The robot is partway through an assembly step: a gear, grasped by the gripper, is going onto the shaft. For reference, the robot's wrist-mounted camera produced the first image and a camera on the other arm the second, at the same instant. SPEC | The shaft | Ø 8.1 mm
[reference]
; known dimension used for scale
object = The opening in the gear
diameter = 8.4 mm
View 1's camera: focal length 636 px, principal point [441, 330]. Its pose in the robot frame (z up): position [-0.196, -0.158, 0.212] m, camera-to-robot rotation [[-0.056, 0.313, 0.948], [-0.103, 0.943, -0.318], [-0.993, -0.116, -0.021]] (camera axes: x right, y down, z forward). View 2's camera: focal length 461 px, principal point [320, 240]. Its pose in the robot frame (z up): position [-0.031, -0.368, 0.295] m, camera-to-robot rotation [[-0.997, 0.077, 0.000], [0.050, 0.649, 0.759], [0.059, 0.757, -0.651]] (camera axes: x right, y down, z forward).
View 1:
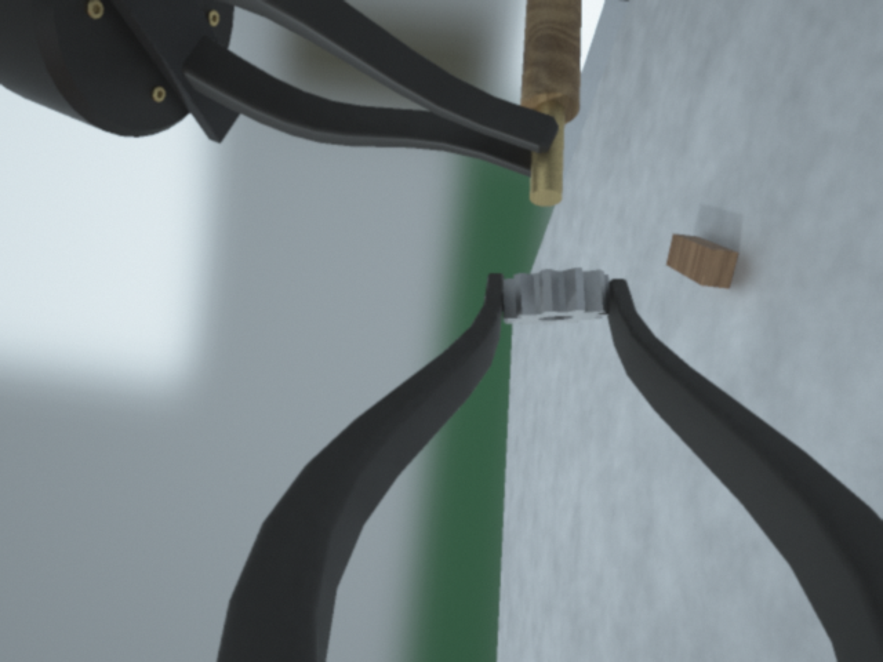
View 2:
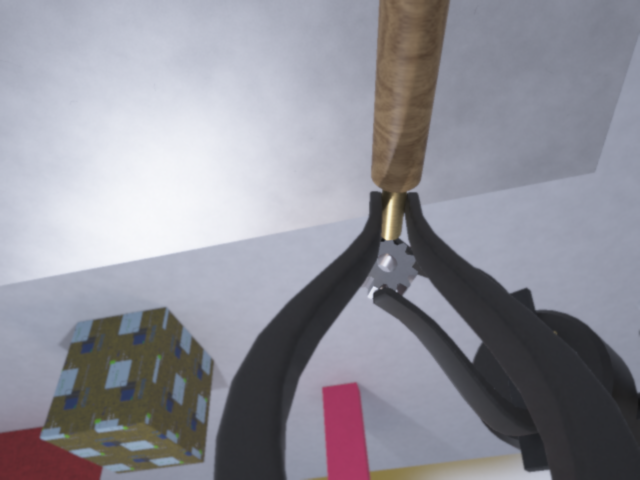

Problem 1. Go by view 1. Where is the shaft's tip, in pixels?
[546, 198]
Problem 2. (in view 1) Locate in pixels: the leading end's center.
[553, 279]
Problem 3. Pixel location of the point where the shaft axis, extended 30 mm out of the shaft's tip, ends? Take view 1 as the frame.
[541, 309]
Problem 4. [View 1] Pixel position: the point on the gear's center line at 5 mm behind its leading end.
[555, 299]
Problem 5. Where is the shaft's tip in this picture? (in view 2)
[390, 231]
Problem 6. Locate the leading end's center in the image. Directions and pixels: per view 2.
[387, 262]
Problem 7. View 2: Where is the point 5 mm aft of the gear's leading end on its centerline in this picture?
[383, 268]
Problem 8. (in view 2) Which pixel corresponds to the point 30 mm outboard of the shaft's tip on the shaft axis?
[385, 279]
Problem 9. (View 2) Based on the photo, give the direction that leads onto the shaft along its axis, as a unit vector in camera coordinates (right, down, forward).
[-0.05, -0.64, -0.77]
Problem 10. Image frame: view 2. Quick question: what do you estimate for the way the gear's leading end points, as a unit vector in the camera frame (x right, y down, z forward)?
[0.16, -0.53, -0.84]
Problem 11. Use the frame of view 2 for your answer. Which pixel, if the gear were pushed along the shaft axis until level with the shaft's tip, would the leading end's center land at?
[391, 225]
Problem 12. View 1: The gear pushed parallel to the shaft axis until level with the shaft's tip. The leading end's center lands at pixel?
[556, 197]
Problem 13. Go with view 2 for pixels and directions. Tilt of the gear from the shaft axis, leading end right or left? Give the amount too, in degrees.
13.3 deg right
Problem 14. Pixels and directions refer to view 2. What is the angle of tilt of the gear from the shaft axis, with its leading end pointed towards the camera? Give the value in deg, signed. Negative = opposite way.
5.3
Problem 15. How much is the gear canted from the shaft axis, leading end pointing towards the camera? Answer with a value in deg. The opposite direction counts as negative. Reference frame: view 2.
5.3
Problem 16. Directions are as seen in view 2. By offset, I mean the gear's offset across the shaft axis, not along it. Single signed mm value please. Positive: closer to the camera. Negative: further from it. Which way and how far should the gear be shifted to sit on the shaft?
3
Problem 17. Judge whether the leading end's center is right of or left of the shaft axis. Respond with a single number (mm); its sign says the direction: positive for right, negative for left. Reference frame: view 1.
3
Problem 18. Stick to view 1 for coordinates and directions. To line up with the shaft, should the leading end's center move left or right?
left
